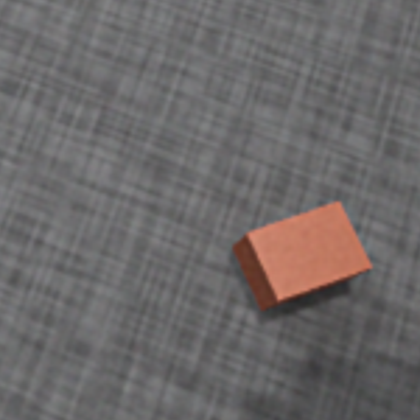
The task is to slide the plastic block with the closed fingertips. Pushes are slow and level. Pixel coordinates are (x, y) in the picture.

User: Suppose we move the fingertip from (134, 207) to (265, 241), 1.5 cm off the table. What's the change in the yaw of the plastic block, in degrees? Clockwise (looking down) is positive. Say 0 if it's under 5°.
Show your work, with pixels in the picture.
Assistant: In the picture, it goes mostly right.
The center of mass is at (299, 256). Projected to the push's height, it's at (304, 253).
The push's line passes through the center of mass.
Pushing right, through the center of mass, slides it with almost no turn.
Answer: 0
